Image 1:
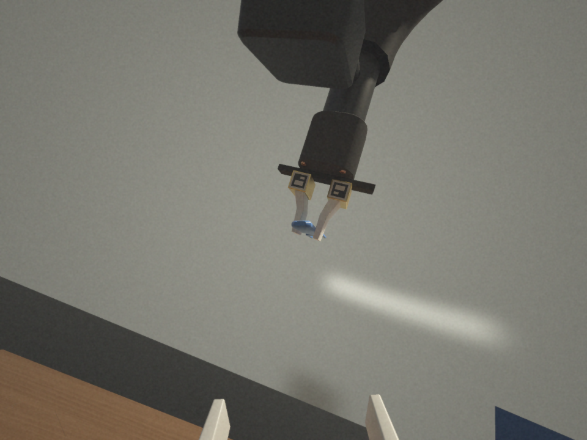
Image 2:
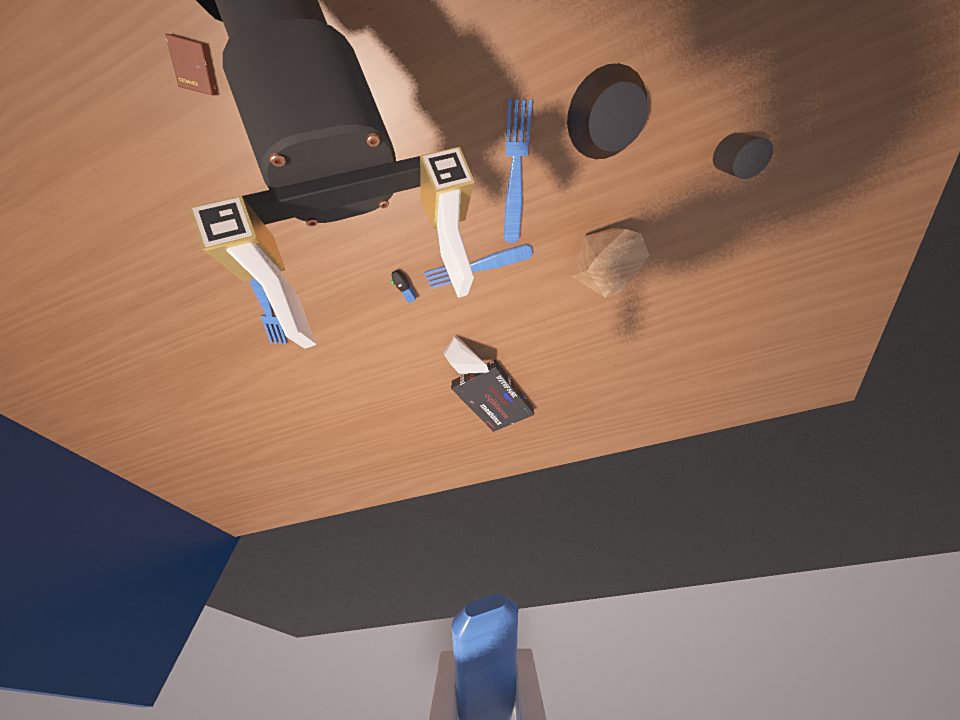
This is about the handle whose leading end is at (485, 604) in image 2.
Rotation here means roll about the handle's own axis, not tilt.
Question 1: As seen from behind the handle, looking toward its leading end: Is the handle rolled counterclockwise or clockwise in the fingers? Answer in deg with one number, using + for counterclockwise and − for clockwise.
-17

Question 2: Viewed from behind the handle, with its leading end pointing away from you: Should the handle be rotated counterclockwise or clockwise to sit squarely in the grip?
Counterclockwise

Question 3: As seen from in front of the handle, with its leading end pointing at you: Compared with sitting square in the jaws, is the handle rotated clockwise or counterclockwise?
Counterclockwise

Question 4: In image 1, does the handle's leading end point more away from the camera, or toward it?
Toward

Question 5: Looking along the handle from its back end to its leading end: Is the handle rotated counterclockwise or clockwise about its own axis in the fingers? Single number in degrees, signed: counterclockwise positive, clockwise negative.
-17
